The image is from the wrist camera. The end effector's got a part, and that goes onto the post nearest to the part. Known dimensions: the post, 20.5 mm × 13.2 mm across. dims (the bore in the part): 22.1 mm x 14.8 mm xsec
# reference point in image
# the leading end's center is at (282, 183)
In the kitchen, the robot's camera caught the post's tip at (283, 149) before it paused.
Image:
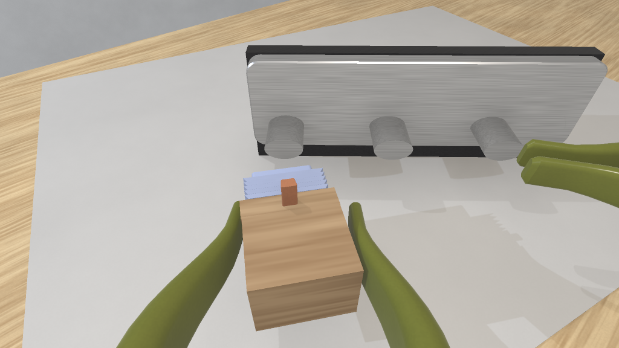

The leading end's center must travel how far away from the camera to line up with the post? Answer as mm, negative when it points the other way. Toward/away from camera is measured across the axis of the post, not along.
+5.9
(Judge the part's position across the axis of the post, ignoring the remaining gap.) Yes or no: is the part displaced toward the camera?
Yes
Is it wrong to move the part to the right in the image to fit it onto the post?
Yes
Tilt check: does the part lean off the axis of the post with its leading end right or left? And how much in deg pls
12 degrees left
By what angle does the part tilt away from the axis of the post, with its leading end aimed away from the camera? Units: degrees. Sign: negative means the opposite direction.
+2
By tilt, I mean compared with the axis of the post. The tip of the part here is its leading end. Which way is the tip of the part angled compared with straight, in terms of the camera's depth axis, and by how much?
Away from the camera, 2°
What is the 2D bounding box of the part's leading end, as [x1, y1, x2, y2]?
[251, 164, 311, 202]
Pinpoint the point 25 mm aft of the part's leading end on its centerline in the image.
(291, 226)
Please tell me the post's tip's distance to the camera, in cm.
18.7 cm
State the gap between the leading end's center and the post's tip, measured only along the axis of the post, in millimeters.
32.0
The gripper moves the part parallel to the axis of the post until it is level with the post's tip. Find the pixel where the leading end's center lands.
(287, 140)
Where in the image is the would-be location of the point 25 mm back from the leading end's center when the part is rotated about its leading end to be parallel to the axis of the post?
(278, 227)
